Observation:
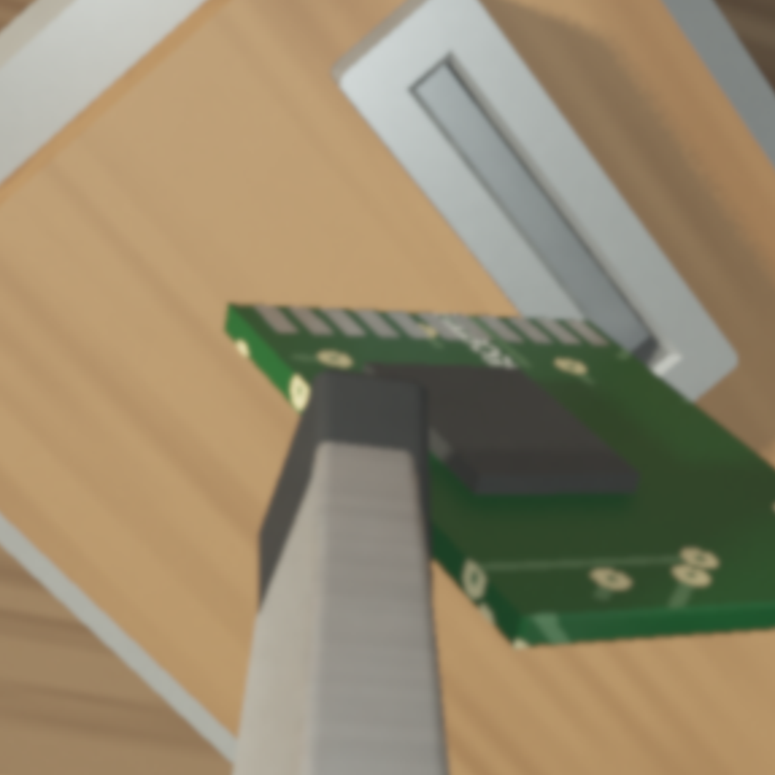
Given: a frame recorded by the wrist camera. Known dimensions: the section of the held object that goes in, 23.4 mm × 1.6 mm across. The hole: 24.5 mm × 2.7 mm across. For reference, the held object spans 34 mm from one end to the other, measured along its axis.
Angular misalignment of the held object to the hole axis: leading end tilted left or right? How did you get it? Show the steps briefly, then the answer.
Leading end at (415, 323)
30 mm back along its center line: (697, 580)
If it were straight, that would be at (517, 484)
The difference has a component of 192.4 px right
At about 21.81 px/mm, that's 192.4 / 21.81 = 8.8 mm
Its tail end leans asin(8.8 / 30) = 17° that way, so its leading end points left
Answer: Left
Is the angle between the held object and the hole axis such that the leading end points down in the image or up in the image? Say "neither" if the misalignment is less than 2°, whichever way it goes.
Up
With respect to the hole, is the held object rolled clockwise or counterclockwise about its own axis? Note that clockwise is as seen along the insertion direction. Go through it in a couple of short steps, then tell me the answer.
Across its leading end, its midline runs from (412, 336) to (417, 310)
Matched to the hole, that would run from (404, 333) to (425, 314)
So it's rolled about 41° counterclockwise
Answer: Counterclockwise
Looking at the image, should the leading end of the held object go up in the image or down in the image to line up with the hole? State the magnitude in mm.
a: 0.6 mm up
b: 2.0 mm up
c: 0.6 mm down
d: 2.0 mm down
b
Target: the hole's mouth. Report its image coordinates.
(551, 229)
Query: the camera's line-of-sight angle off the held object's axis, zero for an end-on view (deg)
35°
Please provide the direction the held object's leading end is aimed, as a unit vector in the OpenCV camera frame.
[-0.50, -0.55, 0.67]
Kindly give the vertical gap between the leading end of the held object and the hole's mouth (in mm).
15.6 mm
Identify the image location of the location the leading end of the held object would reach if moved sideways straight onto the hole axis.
(607, 278)
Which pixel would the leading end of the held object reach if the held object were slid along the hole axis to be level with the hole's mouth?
(380, 268)
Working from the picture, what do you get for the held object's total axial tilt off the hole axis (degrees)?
21°
